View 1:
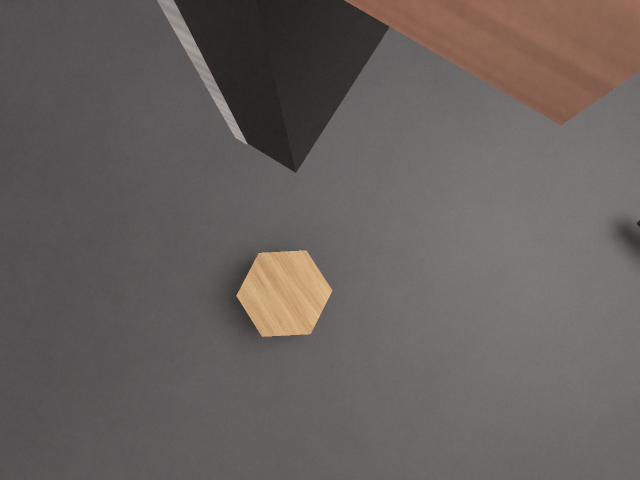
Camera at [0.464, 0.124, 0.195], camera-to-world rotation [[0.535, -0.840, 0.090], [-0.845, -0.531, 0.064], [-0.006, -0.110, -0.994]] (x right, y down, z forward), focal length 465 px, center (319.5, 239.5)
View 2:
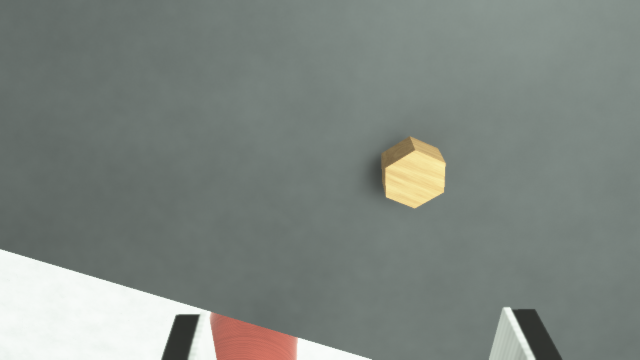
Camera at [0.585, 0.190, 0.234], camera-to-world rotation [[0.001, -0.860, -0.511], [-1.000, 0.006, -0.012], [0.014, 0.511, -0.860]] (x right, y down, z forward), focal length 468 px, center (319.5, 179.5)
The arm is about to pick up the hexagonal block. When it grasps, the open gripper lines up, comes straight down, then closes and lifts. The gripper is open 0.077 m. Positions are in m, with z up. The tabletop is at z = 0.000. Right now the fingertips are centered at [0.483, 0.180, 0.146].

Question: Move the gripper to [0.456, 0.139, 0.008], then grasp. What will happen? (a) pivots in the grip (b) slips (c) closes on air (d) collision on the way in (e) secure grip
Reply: e

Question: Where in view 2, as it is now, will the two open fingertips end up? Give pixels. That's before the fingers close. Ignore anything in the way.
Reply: [337, 172] and [476, 170]
